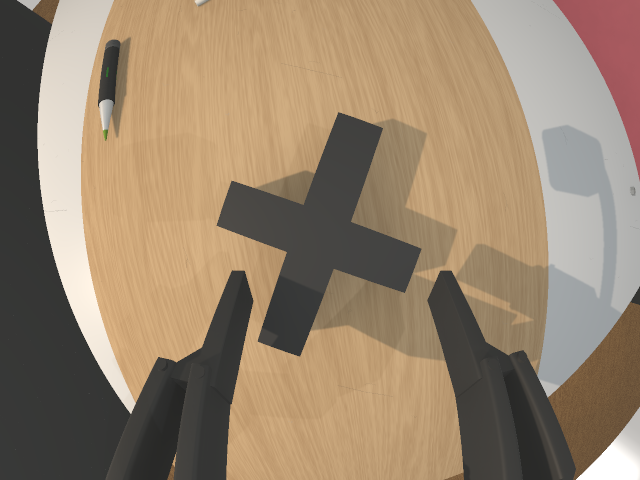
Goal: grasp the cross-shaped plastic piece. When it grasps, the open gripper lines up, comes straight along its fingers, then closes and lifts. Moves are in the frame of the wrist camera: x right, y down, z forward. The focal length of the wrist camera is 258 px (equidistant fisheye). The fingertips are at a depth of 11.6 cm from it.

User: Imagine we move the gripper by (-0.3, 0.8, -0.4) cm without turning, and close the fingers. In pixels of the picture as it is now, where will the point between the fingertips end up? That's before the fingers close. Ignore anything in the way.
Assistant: (337, 308)

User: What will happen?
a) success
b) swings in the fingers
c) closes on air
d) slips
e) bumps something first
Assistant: a

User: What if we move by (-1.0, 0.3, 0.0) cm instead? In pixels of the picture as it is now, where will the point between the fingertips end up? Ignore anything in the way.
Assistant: (322, 294)

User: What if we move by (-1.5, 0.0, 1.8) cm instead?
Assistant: (312, 282)

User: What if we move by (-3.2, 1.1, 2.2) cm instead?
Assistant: (282, 301)
